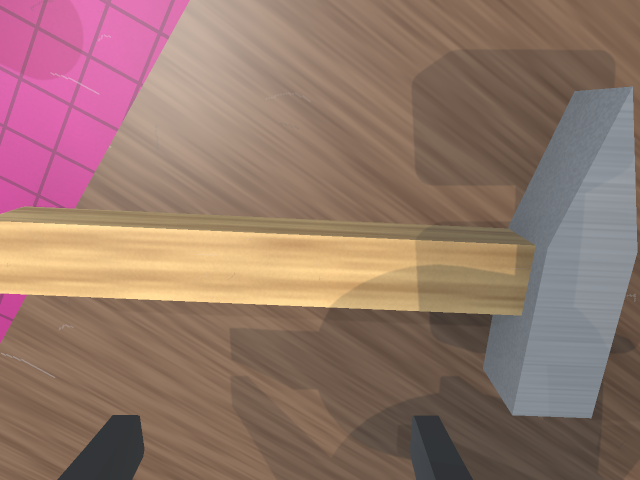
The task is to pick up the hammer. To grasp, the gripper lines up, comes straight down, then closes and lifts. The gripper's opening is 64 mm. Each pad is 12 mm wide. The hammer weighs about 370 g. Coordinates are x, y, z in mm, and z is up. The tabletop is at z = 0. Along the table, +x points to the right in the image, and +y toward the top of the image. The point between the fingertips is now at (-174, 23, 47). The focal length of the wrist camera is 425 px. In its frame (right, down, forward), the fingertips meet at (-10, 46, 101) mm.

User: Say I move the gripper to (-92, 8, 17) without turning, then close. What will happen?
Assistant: It's held firmly, and lifts cleanly.
